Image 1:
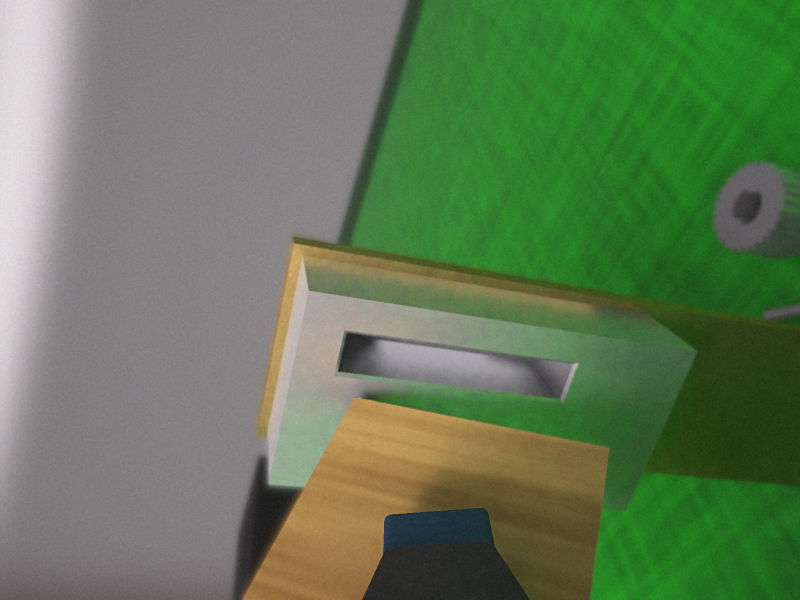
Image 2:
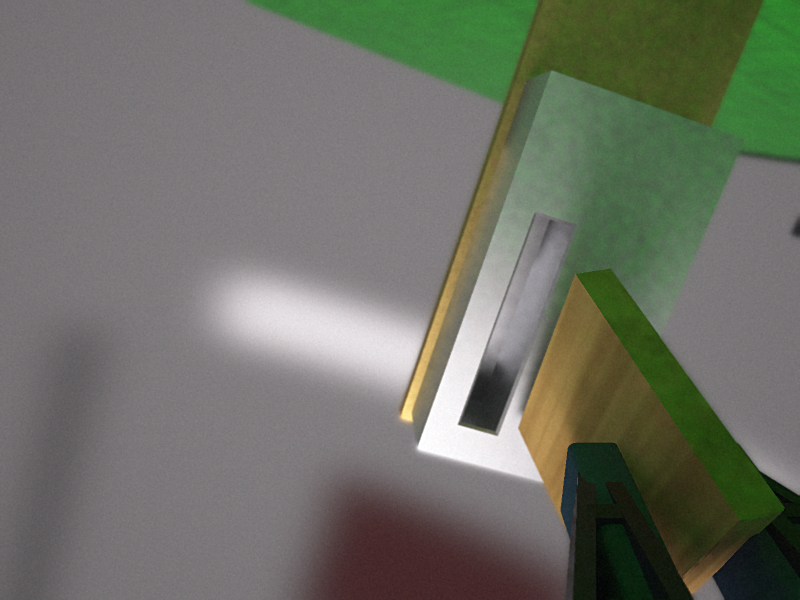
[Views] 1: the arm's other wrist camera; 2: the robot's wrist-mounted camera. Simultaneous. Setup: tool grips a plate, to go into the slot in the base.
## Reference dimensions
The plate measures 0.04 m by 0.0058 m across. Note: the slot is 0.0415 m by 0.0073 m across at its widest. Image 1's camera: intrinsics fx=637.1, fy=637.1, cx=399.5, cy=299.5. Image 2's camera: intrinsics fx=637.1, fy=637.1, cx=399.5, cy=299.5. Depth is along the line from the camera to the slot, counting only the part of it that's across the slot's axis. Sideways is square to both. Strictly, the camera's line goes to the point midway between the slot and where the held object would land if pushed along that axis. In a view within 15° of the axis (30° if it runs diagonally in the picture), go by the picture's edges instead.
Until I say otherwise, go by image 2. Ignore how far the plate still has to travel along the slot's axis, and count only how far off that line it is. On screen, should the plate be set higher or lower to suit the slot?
higher
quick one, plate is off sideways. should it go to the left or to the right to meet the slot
to the left
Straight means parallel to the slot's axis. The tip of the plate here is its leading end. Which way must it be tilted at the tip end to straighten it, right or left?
right
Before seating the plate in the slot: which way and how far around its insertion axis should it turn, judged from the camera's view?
clockwise 19°
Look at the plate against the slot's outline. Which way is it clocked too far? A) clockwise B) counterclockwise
B
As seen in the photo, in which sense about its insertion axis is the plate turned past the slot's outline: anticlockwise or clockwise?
anticlockwise
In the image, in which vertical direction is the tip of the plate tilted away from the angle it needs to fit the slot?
Up
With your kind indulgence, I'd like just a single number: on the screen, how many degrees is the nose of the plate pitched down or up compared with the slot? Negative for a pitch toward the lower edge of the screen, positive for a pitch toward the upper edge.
+32°
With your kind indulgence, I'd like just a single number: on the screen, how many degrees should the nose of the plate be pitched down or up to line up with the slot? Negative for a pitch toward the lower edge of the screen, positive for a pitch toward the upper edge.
-32°
